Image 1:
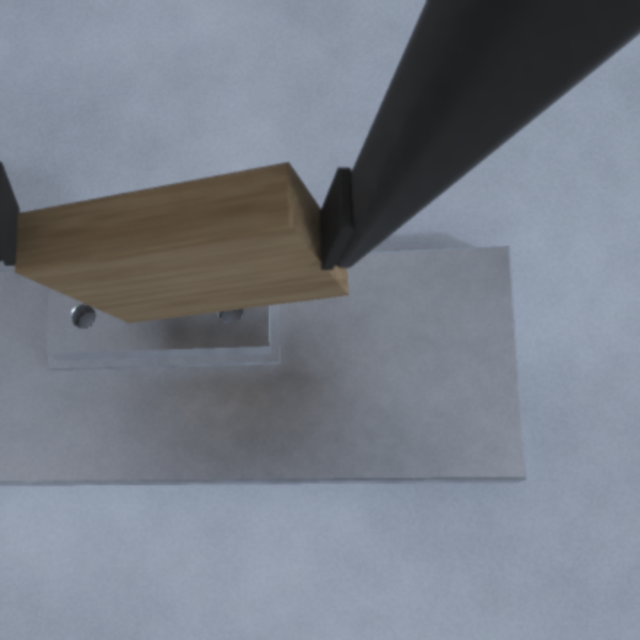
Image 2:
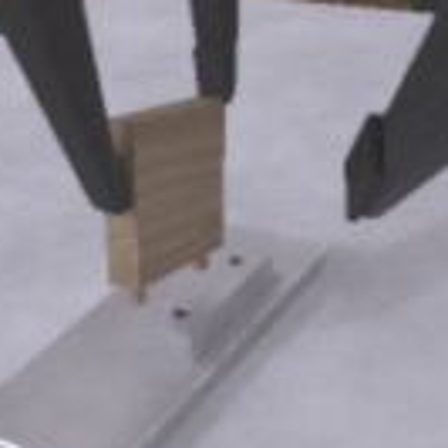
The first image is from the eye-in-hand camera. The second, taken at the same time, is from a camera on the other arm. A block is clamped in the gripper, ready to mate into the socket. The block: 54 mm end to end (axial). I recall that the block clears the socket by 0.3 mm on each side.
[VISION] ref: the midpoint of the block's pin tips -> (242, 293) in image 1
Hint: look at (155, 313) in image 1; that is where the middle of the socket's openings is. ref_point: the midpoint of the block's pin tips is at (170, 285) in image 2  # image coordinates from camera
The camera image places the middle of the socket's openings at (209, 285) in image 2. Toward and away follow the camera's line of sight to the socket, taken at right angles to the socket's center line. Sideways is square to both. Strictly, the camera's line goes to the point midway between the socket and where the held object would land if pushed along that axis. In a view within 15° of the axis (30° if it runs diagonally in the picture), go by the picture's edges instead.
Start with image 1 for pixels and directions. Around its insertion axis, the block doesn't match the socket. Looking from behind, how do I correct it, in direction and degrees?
Clockwise by 2°
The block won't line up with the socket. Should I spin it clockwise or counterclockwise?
Spin it 2° clockwise.
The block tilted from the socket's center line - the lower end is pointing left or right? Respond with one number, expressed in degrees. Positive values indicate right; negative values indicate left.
13
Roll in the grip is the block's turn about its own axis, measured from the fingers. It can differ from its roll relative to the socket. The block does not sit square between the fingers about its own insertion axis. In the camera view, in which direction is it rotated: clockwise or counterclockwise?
Counterclockwise
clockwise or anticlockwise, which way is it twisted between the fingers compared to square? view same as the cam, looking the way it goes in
anticlockwise
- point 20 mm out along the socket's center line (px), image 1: (139, 287)
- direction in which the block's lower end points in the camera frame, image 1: [0.37, 0.11, 0.92]
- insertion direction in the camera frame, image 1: [0.16, 0.19, 0.97]
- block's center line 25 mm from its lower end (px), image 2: (168, 206)
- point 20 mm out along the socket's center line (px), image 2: (205, 233)
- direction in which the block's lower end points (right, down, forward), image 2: [0.03, 0.92, 0.40]
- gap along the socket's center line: 12.7 mm
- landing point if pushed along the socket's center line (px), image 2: (174, 319)
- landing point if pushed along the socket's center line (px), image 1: (246, 309)
